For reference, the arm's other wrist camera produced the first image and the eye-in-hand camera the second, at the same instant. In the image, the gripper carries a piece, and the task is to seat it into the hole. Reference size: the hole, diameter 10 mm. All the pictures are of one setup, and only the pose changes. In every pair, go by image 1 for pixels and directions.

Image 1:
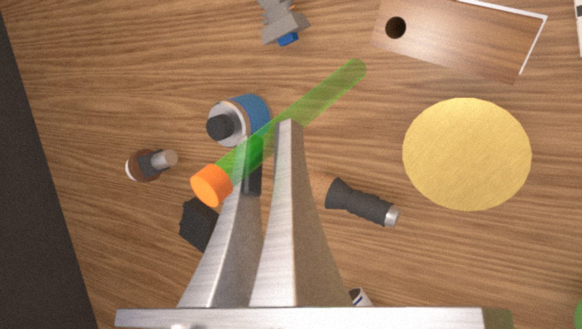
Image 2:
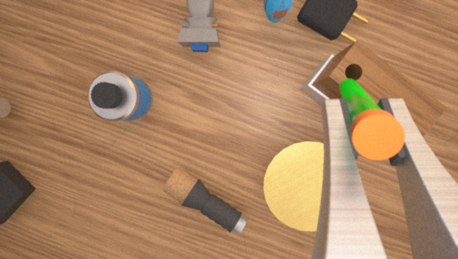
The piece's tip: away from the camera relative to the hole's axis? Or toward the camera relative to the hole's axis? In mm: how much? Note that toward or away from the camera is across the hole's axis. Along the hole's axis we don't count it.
9.5 mm away
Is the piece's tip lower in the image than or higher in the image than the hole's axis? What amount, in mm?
13.2 mm lower

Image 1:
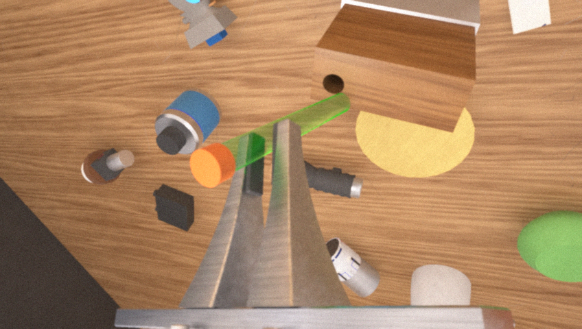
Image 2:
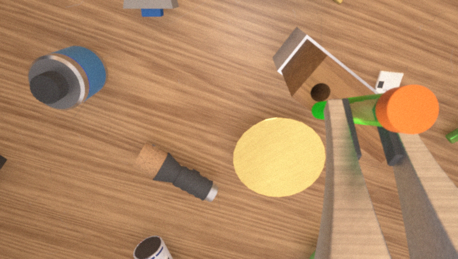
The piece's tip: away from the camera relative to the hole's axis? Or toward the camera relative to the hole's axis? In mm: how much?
5.4 mm away
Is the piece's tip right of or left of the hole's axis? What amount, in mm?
7.1 mm right

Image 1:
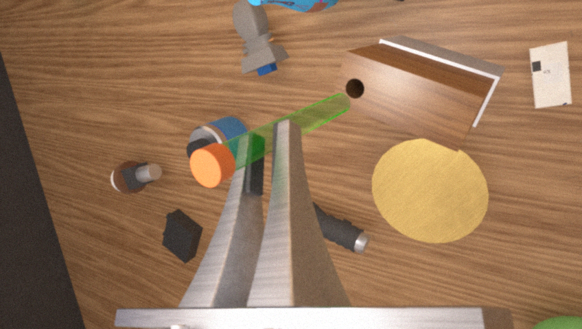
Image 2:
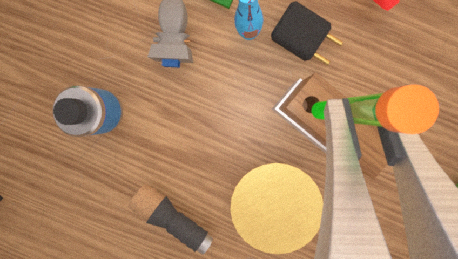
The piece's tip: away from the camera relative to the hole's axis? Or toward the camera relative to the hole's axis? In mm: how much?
0.4 mm toward
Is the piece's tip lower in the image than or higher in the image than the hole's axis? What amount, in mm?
3.5 mm lower

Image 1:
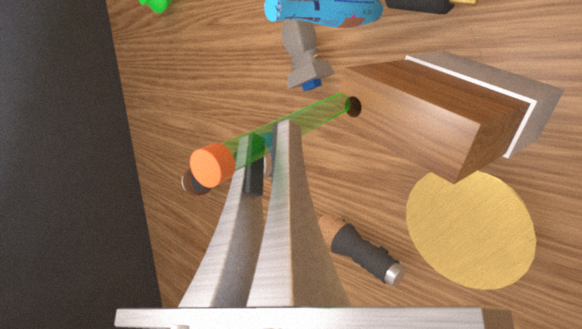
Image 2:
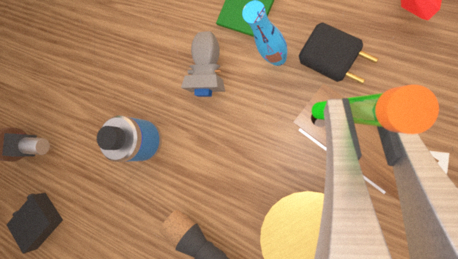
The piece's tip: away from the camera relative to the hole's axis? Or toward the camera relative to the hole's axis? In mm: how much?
0.4 mm away
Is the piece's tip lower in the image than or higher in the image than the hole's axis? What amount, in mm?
3.0 mm higher
